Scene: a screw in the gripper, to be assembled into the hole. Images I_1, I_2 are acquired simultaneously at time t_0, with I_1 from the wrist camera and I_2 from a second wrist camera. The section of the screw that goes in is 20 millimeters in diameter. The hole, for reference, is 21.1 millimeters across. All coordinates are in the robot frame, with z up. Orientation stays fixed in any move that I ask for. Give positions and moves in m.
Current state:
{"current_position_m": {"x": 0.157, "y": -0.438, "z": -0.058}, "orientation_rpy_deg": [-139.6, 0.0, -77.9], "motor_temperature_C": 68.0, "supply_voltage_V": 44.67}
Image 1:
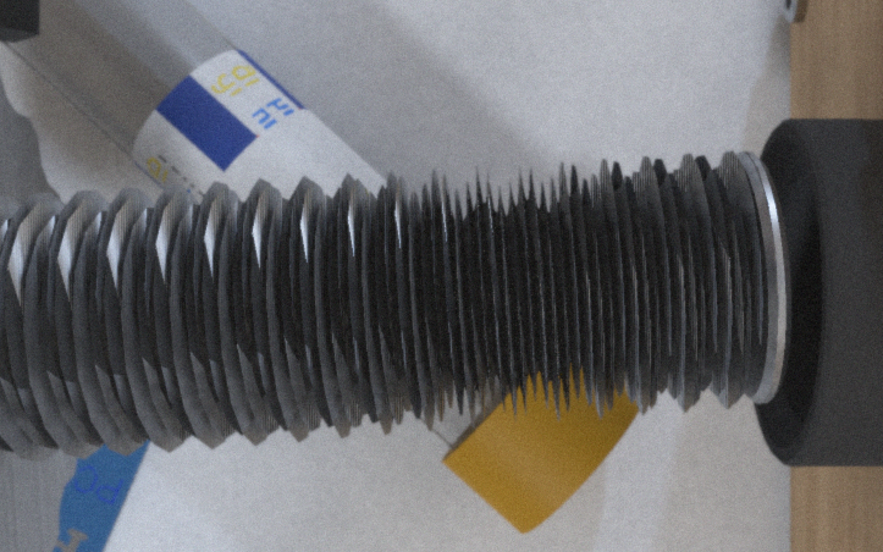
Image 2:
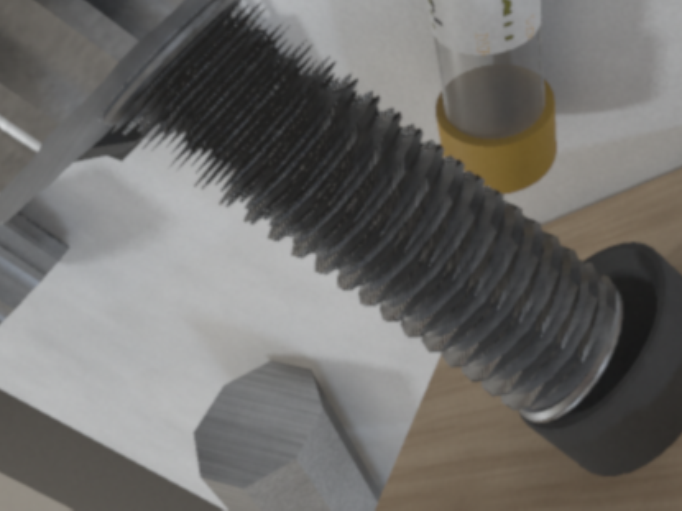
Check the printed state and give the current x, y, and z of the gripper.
{"x": 0.157, "y": -0.438, "z": -0.058}

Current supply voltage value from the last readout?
44.67 V
